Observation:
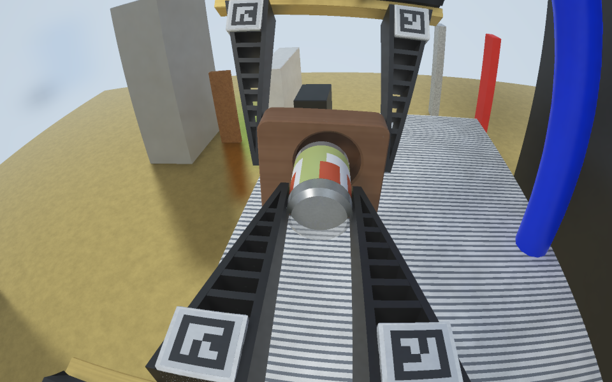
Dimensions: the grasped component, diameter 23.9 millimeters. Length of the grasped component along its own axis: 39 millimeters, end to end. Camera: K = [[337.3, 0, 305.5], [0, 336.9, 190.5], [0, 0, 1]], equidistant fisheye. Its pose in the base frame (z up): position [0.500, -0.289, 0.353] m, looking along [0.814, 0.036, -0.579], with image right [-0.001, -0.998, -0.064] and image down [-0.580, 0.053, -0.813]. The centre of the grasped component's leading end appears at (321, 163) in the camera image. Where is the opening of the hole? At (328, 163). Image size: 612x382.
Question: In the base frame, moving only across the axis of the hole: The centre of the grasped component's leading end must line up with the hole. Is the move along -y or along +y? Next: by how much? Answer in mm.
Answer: -y, 2.7 mm
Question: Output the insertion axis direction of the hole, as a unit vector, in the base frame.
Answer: [1.00, -0.07, -0.02]
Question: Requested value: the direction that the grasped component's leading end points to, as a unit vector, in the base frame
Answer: [1.00, -0.07, -0.02]
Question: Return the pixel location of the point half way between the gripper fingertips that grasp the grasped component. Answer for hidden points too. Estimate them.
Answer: (320, 199)
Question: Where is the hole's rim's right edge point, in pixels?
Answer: (361, 164)
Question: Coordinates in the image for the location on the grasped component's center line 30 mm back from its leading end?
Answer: (319, 203)
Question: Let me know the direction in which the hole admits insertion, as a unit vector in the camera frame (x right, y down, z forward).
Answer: [0.07, -0.57, 0.82]
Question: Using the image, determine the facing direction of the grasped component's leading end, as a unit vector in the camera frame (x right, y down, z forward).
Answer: [0.07, -0.57, 0.82]
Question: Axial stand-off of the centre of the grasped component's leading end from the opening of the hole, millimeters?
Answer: 0.2 mm
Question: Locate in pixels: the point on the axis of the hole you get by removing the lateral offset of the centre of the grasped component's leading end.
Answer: (328, 163)
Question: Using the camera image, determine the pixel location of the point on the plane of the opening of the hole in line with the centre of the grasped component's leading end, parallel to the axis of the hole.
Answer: (321, 163)
